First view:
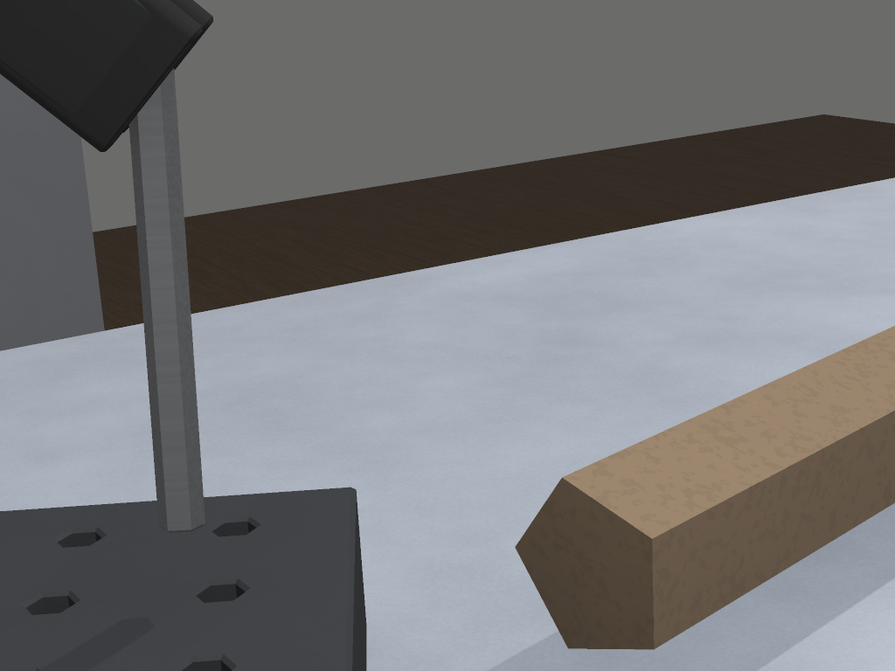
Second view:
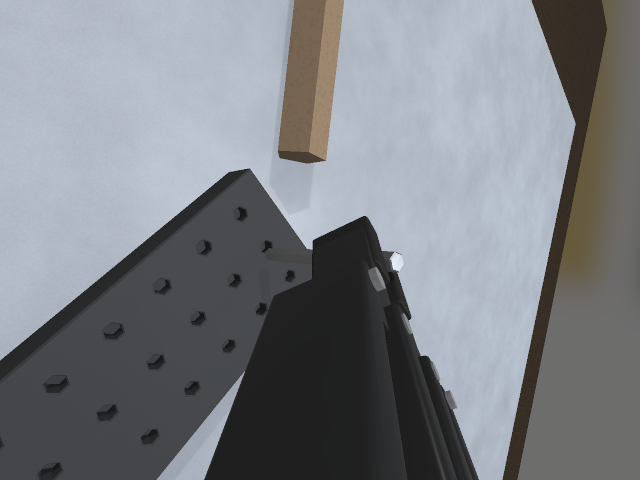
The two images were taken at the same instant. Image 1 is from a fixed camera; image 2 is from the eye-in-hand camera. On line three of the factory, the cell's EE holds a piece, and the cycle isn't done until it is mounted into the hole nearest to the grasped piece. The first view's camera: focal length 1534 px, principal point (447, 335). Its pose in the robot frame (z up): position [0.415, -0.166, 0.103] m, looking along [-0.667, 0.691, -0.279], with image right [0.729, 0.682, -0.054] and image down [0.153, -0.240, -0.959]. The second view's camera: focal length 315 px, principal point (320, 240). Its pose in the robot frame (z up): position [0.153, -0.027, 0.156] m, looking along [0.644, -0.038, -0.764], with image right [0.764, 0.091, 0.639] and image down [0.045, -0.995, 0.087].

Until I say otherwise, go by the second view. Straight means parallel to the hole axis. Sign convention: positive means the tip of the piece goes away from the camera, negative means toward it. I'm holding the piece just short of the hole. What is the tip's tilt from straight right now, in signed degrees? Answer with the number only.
5

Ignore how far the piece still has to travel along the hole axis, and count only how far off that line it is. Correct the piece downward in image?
No

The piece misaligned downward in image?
Yes

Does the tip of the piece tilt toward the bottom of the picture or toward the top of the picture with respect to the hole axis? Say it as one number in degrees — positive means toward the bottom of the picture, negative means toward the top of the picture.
5

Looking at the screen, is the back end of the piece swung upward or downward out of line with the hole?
upward

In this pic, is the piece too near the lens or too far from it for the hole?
Too near

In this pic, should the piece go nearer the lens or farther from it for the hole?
Farther

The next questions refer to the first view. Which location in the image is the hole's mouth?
(220, 590)

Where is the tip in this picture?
(182, 527)

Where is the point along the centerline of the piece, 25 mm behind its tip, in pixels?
(170, 360)

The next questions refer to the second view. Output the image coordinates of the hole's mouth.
(267, 247)

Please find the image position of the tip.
(270, 254)

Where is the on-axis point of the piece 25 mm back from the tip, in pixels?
(295, 256)

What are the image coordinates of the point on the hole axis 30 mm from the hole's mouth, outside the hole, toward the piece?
(299, 253)

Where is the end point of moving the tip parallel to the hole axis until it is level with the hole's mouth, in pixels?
(260, 252)

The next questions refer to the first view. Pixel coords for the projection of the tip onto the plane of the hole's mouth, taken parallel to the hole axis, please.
(189, 589)

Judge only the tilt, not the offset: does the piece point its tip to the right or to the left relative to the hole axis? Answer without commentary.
left

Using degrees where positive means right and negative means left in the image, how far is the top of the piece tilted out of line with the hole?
2°
